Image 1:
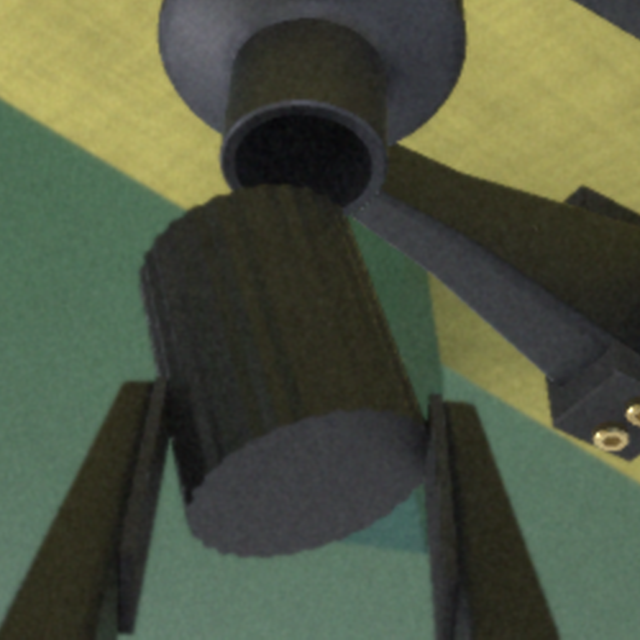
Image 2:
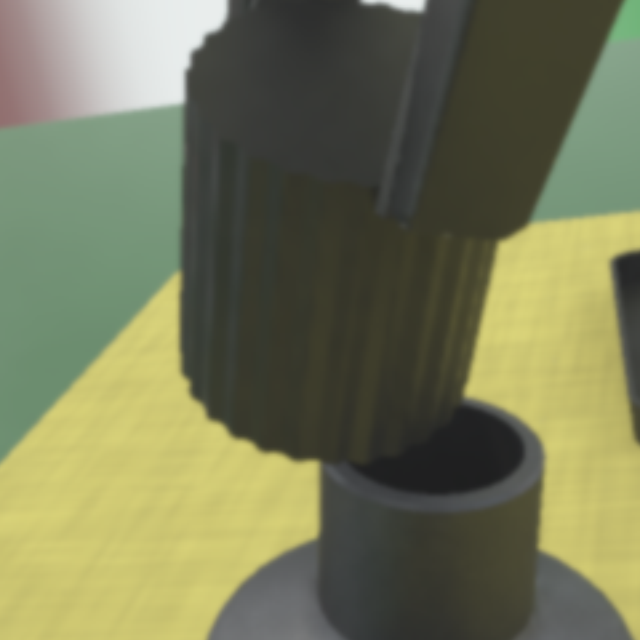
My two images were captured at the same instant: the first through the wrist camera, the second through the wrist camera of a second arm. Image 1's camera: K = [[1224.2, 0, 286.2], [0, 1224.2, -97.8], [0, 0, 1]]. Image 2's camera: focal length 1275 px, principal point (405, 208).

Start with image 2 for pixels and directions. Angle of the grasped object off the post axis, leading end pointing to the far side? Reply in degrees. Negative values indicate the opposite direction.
18
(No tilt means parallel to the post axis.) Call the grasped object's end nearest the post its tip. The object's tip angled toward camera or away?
away
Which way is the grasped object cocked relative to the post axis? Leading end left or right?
Left
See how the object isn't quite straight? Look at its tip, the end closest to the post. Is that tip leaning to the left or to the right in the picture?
Left
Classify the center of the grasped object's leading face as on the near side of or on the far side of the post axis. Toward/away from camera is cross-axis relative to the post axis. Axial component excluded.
Far side
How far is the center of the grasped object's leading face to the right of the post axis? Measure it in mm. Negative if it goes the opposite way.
-9.7
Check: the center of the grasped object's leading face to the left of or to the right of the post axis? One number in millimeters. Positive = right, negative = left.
-9.7
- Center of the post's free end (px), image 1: (303, 166)
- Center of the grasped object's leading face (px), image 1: (246, 259)
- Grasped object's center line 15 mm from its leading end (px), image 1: (278, 370)
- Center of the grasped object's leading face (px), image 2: (325, 352)
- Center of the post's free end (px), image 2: (432, 444)
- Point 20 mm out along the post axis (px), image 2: (441, 236)
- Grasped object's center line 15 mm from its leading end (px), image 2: (341, 221)
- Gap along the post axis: 7.9 mm
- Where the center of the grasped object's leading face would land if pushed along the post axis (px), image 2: (324, 431)
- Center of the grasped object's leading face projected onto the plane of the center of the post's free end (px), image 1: (252, 209)
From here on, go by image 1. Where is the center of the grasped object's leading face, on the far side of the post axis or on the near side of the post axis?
Far side
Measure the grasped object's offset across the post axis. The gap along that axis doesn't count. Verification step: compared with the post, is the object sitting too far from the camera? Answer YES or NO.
YES
